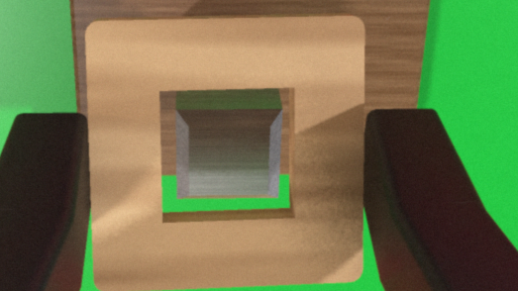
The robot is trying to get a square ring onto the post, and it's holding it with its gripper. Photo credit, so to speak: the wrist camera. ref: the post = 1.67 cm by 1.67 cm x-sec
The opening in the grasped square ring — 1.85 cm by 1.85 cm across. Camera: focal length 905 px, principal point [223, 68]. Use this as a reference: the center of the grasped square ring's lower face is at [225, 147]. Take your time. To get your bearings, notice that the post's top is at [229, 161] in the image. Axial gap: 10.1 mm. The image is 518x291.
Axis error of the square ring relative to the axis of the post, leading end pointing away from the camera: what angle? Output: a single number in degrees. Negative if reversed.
+18.3
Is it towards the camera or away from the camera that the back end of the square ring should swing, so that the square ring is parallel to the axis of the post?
away
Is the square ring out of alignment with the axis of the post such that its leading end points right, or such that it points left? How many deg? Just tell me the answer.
3.8 deg left
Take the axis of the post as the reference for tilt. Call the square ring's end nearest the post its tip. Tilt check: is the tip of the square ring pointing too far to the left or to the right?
left
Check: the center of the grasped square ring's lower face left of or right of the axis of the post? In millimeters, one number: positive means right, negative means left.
-0.4
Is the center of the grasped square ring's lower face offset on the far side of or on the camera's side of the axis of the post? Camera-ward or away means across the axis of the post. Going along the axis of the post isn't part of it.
camera's side
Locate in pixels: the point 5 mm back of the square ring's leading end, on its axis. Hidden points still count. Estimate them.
[228, 155]
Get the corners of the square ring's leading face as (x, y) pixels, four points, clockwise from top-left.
[87, 17], [356, 12], [354, 269], [96, 279]
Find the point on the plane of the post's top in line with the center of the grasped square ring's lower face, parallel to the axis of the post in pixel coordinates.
[222, 113]
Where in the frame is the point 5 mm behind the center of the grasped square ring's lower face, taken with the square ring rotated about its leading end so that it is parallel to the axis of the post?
[226, 166]
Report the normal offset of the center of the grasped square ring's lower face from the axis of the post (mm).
8.8
